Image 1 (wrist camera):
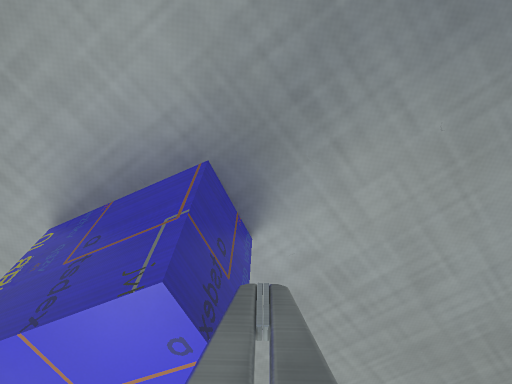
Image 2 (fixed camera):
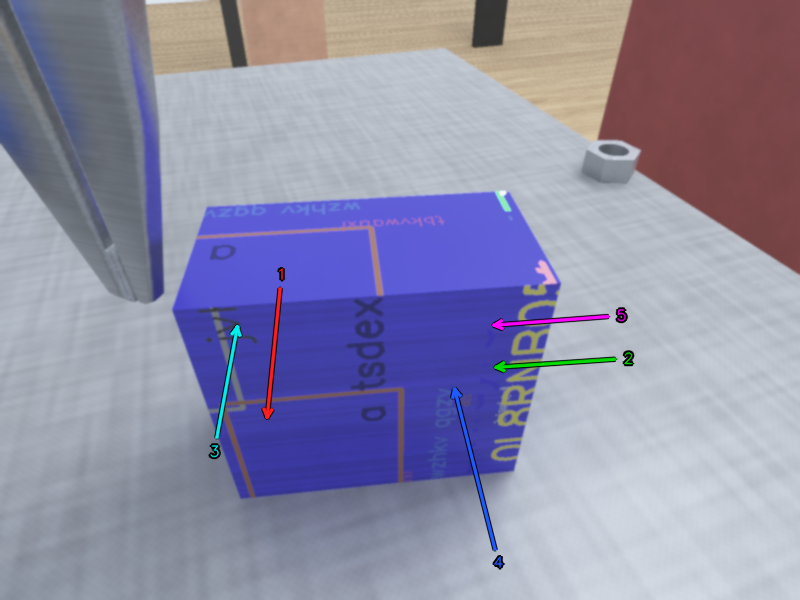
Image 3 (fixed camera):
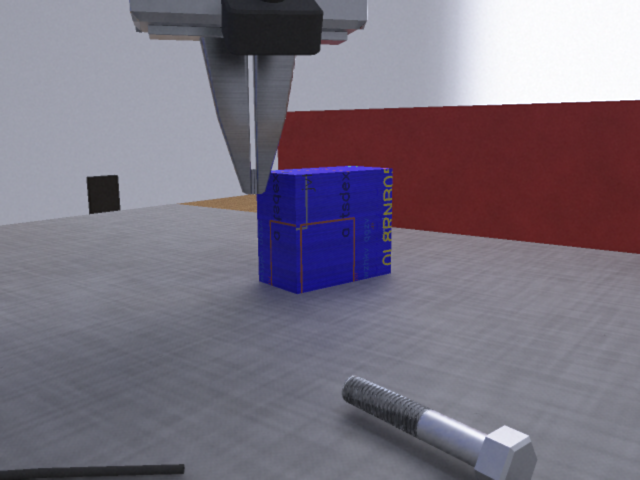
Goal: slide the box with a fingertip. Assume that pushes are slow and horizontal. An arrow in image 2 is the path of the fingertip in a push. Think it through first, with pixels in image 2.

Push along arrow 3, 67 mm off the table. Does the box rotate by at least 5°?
Center of mass: (371, 348)
Path: (216, 437) to (237, 326)
Looking along the push, its line passes 38 mm left of the center of mass.
Pushing on the left turns it clockwise.
Answer: Yes
